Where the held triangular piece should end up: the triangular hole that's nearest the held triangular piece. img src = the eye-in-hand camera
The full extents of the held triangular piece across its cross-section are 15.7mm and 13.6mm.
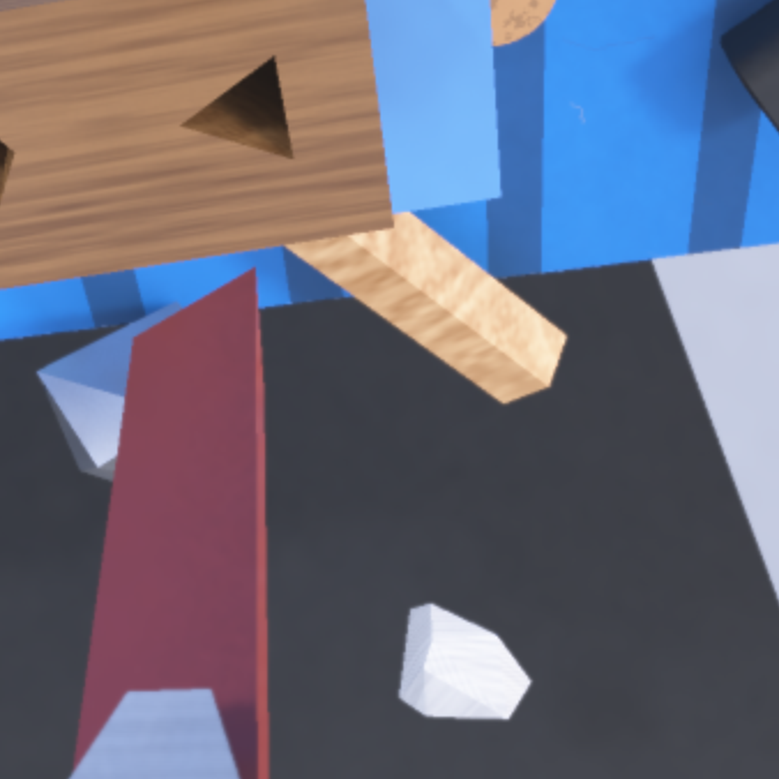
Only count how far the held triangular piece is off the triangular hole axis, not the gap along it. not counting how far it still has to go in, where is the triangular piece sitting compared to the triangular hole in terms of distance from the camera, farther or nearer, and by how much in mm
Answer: nearer, 2.3 mm
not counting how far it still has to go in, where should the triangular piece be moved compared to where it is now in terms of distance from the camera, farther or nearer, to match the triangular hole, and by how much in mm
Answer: farther, 2.3 mm
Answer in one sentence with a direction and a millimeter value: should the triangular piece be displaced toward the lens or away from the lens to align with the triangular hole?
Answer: It should be displaced 2.3 mm away from the lens.
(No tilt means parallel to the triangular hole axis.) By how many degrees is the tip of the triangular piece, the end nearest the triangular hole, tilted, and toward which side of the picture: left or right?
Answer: 2° to the right
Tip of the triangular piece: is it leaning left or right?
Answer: Right.
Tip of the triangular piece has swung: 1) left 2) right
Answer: 2
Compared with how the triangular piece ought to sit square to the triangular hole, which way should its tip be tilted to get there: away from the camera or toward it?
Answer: Toward it
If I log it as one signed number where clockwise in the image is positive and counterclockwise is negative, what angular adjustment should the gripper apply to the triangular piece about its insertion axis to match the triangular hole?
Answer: -7°
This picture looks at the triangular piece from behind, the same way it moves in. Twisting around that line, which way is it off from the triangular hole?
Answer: Clockwise.
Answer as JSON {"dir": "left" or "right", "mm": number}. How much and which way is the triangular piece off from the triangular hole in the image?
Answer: {"dir": "left", "mm": 4.9}
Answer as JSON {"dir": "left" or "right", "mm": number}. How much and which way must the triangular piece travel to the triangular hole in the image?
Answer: {"dir": "right", "mm": 4.9}
